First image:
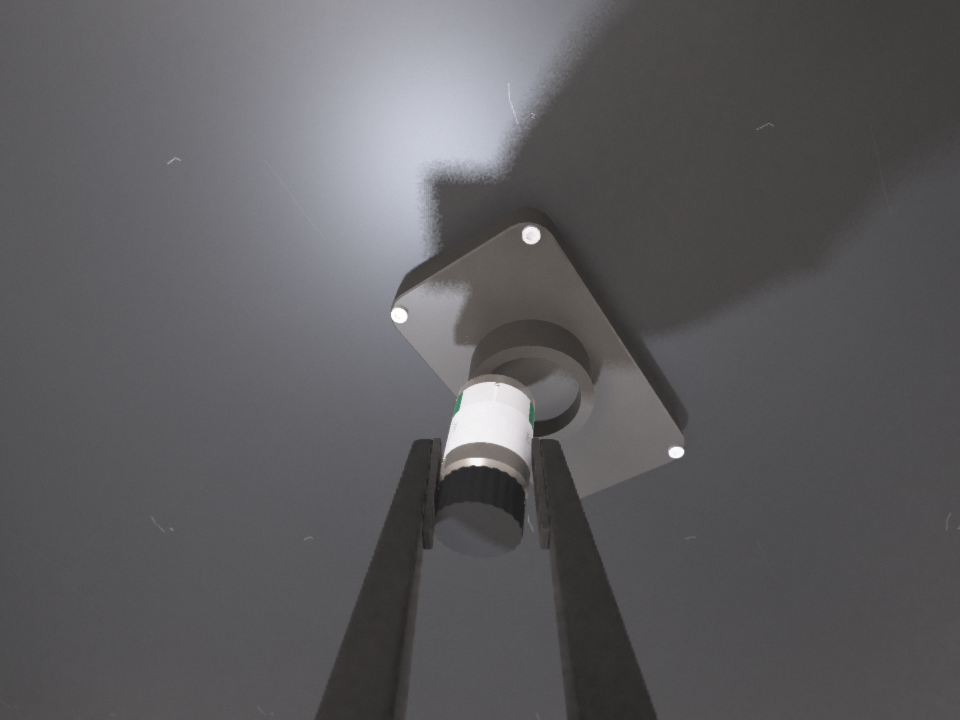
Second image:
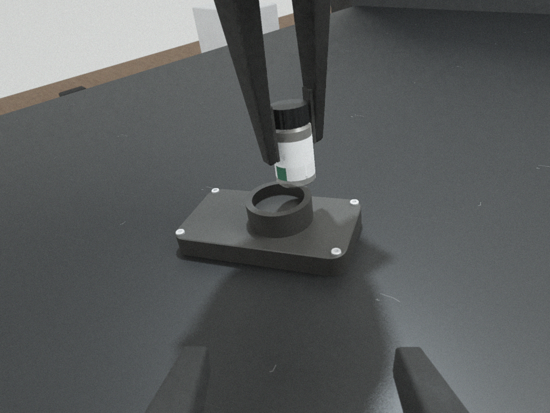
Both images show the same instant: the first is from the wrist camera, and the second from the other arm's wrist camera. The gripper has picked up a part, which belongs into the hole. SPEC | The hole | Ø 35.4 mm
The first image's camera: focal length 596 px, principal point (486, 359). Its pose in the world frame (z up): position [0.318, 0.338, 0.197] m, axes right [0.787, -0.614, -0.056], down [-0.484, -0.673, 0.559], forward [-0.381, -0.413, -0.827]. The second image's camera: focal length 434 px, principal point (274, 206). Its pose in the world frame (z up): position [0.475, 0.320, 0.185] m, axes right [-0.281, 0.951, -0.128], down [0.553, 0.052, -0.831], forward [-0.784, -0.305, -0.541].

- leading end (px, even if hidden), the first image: (496, 400)
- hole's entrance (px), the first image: (529, 399)
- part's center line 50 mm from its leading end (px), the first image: (477, 528)
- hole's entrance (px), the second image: (278, 197)
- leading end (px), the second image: (296, 181)
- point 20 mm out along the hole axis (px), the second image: (274, 171)
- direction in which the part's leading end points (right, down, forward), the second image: [0.12, 0.88, 0.45]
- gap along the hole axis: 0.0104 m
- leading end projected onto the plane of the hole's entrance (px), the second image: (298, 194)
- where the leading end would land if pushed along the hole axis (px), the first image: (497, 381)

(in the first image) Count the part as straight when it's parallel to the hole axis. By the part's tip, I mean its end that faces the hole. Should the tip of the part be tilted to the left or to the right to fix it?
The tip should be tilted to the left.

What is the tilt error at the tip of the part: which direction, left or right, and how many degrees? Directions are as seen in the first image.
Right, 3.4°

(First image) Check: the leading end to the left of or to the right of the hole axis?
left

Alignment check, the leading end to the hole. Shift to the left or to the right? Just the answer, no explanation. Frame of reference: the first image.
right

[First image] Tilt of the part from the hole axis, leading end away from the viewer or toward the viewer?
toward

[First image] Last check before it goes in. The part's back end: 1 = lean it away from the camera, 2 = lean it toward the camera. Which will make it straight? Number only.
2

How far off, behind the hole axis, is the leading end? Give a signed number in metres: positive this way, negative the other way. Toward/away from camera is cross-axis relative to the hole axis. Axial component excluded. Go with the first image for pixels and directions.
-0.0073

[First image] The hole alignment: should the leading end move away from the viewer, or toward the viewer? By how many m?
away, 0.0073 m

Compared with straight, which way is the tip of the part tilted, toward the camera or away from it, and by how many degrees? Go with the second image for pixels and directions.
Toward the camera, 5.7°

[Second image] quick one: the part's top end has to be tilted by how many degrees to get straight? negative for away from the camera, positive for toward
+5.7°
